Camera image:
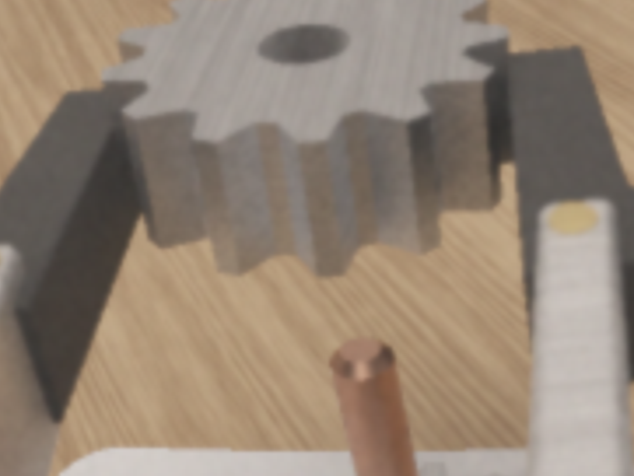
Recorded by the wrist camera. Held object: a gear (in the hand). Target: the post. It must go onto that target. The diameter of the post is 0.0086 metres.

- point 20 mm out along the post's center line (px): [334, 219]
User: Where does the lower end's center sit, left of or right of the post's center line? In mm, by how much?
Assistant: left, 0.5 mm
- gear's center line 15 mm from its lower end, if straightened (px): [299, 55]
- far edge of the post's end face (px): [357, 337]
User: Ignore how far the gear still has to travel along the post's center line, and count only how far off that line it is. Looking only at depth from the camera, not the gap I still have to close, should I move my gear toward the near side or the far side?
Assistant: Toward the near side.
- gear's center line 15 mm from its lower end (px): [305, 55]
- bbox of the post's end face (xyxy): [339, 336, 380, 362]
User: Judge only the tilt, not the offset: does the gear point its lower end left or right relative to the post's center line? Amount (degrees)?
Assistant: left, 2°
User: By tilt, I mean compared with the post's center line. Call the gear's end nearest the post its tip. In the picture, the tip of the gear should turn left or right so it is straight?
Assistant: right
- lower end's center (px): [319, 167]
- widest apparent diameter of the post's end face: 41 px
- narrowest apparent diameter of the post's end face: 25 px
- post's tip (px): [360, 349]
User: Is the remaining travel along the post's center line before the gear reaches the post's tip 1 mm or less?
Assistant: no
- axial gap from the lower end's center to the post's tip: 26.3 mm
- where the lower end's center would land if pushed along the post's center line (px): [354, 341]
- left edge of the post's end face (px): [339, 353]
